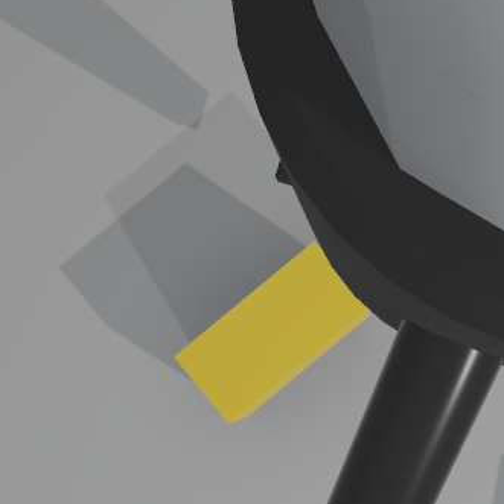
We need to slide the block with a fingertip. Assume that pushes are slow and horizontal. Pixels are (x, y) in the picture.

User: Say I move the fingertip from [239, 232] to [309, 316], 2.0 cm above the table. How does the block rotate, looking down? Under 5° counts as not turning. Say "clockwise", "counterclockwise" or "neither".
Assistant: clockwise
